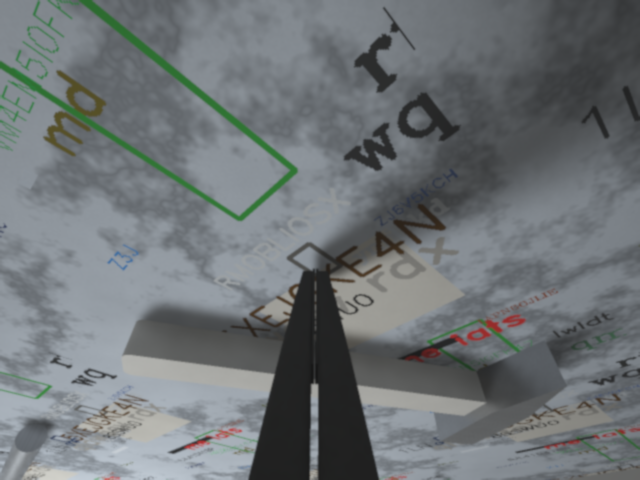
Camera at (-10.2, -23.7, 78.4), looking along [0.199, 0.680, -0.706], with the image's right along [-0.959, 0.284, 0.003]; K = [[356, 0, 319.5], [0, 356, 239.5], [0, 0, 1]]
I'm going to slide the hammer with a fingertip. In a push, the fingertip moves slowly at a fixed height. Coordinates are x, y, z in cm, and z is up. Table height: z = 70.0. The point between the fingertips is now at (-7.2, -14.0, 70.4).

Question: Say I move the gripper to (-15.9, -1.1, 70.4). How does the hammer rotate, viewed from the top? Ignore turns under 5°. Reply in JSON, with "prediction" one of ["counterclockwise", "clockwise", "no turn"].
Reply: {"prediction": "clockwise"}

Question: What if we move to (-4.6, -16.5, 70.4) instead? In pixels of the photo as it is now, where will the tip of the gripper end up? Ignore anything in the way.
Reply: (217, 250)

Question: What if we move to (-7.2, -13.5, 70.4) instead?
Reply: (319, 288)

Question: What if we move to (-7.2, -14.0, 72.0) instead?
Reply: (315, 319)

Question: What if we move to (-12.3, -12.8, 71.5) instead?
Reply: (470, 299)

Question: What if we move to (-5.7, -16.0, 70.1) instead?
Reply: (255, 246)

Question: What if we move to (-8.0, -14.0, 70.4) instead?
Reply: (335, 276)

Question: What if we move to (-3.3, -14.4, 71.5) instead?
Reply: (205, 317)
